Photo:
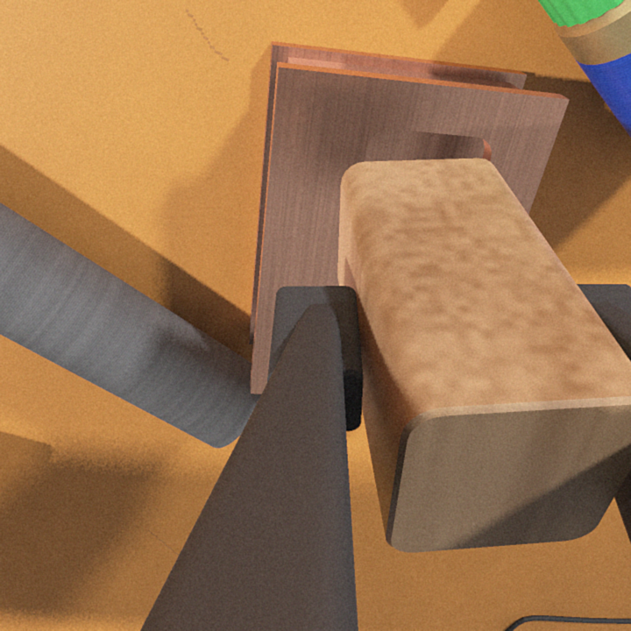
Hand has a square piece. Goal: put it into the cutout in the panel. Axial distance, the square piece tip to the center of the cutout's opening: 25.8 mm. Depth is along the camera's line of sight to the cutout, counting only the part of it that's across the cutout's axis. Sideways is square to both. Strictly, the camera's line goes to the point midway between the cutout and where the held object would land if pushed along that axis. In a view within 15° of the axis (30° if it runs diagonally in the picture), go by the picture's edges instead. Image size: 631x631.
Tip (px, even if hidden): [412, 228]
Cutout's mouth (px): [420, 195]
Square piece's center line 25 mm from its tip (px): [450, 326]
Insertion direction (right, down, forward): [-0.12, -0.57, 0.81]
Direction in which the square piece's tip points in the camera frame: [-0.08, -0.64, 0.76]
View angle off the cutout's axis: 28 deg
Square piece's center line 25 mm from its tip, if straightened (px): [458, 312]
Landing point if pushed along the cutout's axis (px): [381, 171]
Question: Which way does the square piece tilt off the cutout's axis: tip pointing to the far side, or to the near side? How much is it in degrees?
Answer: 3 deg to the near side
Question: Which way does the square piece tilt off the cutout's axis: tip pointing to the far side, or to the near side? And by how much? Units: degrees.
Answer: 3 deg to the near side
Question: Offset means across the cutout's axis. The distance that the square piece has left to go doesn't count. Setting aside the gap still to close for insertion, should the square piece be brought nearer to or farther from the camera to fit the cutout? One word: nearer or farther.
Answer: farther
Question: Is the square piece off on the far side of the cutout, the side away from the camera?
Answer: No
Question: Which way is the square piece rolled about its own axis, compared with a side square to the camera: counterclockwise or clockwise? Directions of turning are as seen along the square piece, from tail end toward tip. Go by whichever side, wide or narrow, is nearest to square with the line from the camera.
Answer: Clockwise
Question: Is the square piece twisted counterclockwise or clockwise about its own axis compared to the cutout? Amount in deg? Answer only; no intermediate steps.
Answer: 8 deg counterclockwise
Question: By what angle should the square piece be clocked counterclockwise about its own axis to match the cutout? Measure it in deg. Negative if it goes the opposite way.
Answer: -8
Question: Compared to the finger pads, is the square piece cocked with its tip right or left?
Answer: Left
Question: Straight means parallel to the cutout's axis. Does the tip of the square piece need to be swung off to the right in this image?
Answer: No.
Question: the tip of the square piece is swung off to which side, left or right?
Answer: right
